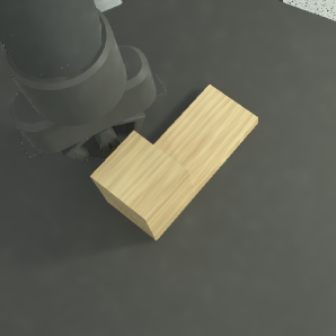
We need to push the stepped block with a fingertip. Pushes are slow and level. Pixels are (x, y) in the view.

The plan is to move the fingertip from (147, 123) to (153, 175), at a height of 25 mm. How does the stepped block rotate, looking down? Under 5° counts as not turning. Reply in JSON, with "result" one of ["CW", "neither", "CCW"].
{"result": "CCW"}
